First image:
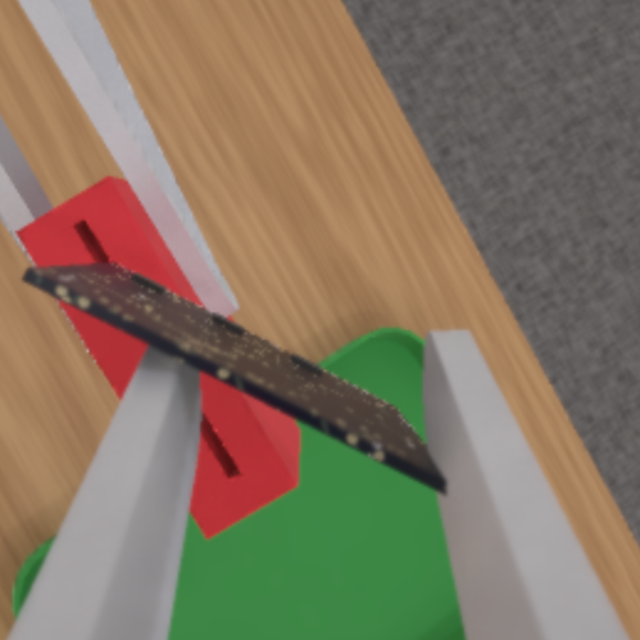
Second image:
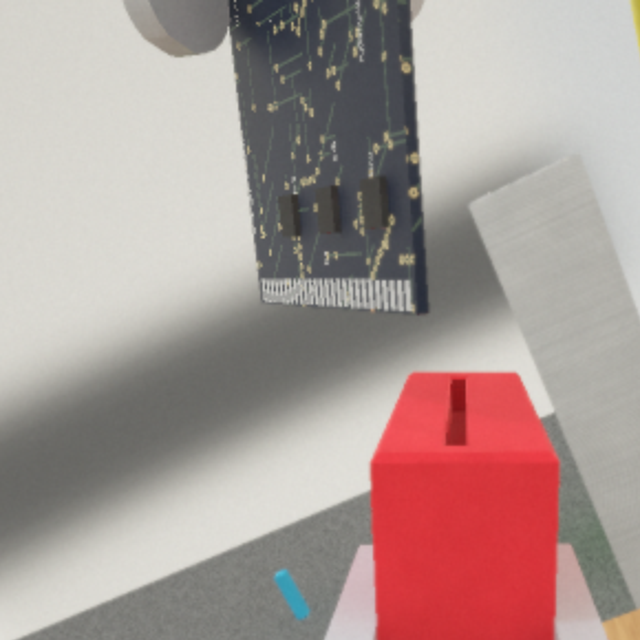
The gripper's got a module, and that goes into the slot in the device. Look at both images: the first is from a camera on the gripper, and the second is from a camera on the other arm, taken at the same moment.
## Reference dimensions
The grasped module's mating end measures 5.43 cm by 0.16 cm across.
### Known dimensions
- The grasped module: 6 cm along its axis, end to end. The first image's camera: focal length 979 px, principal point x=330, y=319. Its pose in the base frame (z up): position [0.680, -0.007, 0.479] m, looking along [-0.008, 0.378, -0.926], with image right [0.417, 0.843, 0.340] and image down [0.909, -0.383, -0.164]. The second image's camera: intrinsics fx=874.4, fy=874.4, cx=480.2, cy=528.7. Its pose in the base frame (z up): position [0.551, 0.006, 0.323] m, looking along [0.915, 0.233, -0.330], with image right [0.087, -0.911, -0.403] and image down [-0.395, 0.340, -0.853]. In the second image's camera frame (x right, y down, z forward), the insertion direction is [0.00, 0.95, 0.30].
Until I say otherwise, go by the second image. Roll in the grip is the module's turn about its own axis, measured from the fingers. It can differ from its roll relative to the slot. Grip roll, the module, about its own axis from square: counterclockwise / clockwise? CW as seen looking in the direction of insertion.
Clockwise
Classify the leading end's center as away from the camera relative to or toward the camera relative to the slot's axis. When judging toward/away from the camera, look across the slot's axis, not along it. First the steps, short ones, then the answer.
Leading end at x=330, y=308, slot at x=457, y=403
Gap along the axis ≈ 12.8 mm
Pushed straight in, it lands at x=335, y=397
Its miss has a component of 8.8 px away from the camera
Scale that way ≈ 1.12 px/mm
Offset = 8.8 / 1.12 = 7.9 mm
Answer: Away
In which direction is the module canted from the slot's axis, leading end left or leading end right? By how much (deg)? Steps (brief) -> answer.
Leading end at x=330, y=308
30 mm back along its center line: x=309, y=75
If it were straight, that would be at x=318, y=75
The difference has a component of 9.6 px left
At about 7.64 px/mm, that's 9.6 / 7.64 = 1.3 mm
Its back end leans asin(1.3 / 30) = 2° that way, so its leading end points right
Answer: Right, 2°
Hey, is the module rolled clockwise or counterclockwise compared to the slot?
Counterclockwise
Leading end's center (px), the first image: x=255, y=339
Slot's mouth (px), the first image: x=157, y=351
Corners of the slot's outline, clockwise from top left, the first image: x=72, y=226, x=84, y=219, x=240, y=473, x=229, y=480
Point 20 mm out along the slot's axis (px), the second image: x=455, y=254
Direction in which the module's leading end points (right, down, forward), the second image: [0.04, 0.95, 0.30]
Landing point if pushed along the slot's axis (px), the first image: x=258, y=331
